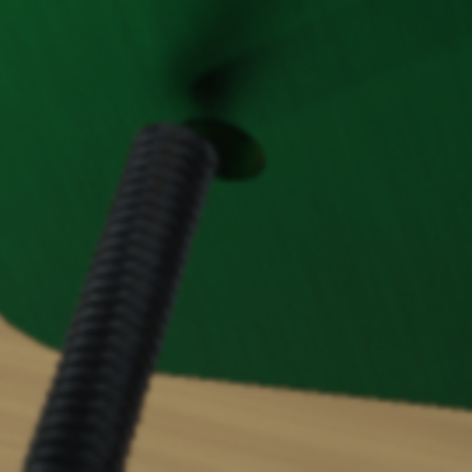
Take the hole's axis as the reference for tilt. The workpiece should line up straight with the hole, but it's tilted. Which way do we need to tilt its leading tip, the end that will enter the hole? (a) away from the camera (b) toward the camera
b
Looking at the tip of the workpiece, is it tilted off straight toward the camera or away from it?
Away
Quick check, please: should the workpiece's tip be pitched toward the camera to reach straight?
Yes
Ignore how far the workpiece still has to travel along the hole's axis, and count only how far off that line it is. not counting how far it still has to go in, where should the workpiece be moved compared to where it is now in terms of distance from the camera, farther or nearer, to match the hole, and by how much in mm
farther, 2 mm
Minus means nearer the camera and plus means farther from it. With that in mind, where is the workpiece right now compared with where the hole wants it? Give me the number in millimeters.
-2 mm
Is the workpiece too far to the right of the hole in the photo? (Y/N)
N
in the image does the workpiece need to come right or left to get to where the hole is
right
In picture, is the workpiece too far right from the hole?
No
